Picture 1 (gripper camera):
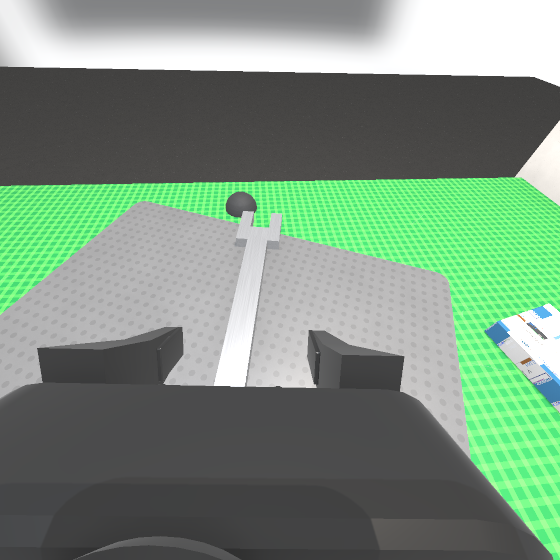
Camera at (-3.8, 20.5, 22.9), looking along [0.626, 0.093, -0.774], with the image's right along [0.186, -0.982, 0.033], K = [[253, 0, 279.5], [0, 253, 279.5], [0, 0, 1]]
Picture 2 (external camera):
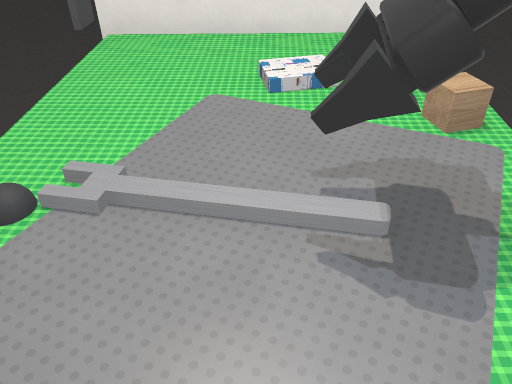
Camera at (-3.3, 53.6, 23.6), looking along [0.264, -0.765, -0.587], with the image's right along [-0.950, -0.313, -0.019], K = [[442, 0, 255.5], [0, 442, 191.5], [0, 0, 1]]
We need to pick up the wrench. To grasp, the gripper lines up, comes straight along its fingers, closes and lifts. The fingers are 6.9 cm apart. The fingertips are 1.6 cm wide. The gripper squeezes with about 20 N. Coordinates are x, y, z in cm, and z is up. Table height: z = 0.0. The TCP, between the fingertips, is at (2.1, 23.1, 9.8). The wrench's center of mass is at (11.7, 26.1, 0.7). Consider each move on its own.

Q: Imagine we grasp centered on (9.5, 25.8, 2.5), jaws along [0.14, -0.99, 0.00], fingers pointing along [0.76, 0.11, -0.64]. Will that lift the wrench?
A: No

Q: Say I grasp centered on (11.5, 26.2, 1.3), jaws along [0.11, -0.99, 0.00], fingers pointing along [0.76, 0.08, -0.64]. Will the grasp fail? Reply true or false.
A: false

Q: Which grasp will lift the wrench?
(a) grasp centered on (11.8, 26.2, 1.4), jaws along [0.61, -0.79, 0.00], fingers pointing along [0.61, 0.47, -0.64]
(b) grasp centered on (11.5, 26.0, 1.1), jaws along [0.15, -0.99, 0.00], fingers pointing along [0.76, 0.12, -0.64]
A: (b)

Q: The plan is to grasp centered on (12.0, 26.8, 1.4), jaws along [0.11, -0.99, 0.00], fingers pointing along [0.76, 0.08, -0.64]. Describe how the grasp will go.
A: It's held firmly, and lifts cleanly.

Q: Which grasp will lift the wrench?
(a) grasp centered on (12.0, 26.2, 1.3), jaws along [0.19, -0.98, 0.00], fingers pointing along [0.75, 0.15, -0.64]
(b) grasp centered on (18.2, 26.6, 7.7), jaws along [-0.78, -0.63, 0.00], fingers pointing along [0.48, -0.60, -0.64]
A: (a)

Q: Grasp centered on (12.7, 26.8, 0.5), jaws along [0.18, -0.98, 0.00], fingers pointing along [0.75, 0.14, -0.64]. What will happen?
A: A finger hits the table on the way in.
